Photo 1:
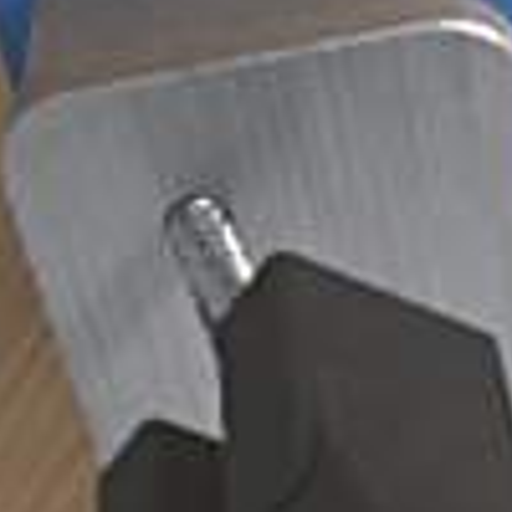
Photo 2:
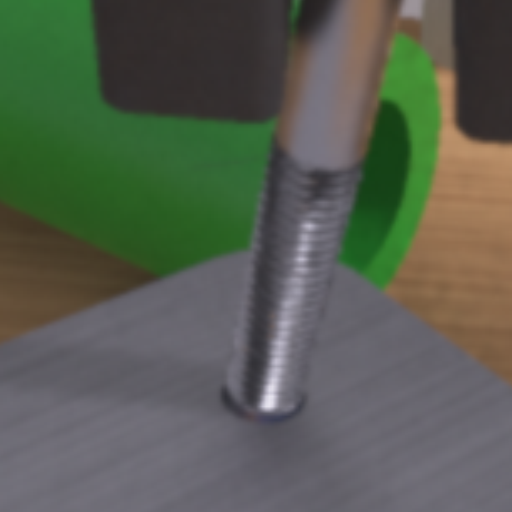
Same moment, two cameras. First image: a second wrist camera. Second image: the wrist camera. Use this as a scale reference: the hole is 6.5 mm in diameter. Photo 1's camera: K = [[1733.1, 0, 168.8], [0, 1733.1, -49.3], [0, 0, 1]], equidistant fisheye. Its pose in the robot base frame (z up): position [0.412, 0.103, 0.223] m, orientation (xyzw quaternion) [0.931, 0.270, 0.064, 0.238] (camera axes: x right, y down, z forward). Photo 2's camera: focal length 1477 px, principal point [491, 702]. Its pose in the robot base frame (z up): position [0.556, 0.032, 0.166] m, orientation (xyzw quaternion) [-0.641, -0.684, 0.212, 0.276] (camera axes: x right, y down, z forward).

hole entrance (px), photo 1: [198, 223]
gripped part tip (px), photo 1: [197, 227]
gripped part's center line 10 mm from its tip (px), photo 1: [223, 287]
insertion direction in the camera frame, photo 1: [0.01, -0.48, 0.88]
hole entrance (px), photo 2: [263, 395]
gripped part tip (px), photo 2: [264, 386]
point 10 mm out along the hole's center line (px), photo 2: [262, 282]
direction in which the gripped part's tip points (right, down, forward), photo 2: [-0.28, 0.50, 0.82]
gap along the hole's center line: 1 mm
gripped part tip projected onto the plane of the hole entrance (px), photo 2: [264, 395]
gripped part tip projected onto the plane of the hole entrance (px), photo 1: [197, 222]
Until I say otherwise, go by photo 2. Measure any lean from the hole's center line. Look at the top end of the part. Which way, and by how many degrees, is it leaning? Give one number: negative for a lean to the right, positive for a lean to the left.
-9°
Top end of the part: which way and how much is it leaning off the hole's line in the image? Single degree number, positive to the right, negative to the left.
9°
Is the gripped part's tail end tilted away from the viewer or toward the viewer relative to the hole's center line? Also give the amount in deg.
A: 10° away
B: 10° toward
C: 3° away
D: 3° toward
B
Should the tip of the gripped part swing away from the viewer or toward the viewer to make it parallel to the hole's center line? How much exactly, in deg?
toward, 10°
